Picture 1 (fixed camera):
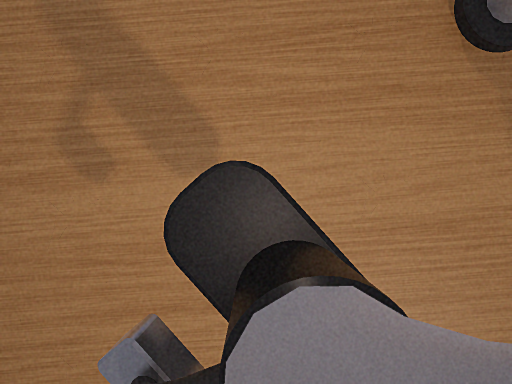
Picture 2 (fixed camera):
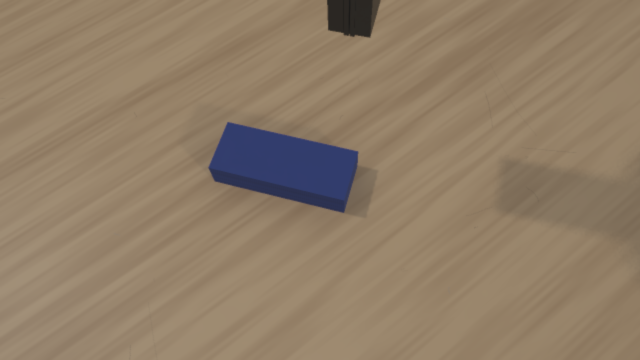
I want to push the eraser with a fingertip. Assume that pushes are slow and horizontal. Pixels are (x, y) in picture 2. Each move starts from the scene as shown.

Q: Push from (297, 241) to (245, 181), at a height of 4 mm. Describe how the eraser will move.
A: It slides, and turns clockwise by about 10° (seen from above).

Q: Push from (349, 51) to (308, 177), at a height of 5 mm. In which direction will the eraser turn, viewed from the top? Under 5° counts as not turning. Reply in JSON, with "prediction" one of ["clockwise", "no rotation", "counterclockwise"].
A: {"prediction": "clockwise"}

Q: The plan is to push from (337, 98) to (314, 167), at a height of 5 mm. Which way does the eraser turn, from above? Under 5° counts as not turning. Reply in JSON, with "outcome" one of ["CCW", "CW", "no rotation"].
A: {"outcome": "CW"}

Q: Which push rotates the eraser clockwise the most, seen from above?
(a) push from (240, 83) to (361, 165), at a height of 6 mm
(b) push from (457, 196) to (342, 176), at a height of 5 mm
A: (a)
